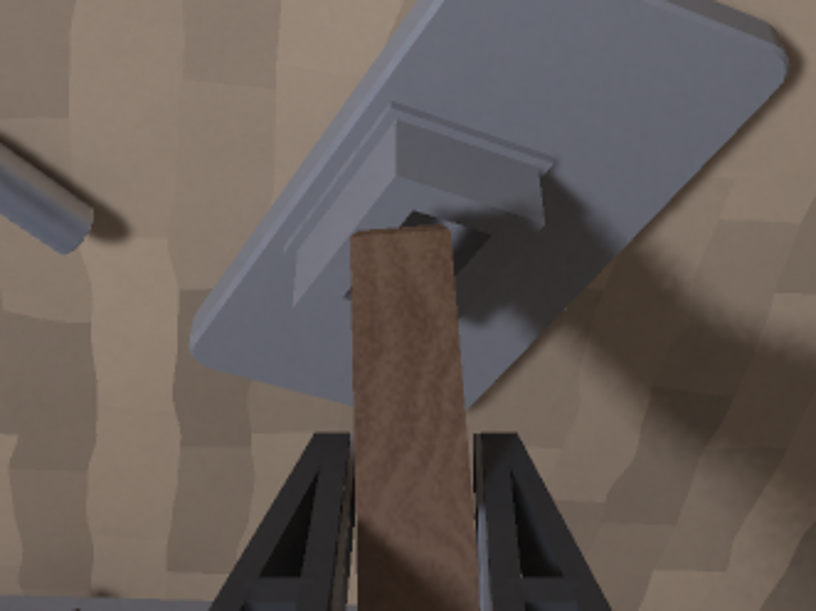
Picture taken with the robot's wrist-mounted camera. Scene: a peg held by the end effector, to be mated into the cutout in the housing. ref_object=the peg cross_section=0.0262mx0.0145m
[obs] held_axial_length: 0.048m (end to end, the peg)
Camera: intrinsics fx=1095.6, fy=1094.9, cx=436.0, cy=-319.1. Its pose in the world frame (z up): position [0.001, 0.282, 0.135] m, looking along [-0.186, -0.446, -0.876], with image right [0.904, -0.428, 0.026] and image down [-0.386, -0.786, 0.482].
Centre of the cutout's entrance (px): (415, 267)
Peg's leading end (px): (400, 256)
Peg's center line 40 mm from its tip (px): (417, 592)
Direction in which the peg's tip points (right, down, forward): [-0.08, -0.69, 0.72]
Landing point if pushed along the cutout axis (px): (400, 194)
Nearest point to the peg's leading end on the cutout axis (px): (416, 330)

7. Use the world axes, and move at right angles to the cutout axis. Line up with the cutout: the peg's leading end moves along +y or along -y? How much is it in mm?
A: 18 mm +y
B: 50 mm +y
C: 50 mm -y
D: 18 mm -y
D

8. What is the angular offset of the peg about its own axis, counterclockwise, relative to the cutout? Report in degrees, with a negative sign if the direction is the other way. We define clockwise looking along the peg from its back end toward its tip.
28

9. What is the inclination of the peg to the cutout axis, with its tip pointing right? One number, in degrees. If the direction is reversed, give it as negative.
-3

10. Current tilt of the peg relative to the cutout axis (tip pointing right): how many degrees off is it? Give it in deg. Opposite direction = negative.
-3

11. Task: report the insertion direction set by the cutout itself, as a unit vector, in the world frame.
[0.00, 0.00, -1.00]

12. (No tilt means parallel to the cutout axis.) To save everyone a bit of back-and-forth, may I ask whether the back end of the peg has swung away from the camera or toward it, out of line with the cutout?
Away

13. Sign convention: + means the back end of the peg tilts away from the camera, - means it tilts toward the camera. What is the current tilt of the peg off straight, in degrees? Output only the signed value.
+15

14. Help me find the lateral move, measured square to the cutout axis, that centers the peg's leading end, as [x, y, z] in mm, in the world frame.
[-6.3, -18.4, 0.0]

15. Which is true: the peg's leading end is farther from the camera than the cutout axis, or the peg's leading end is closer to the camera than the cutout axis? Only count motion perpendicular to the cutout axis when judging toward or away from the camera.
Closer
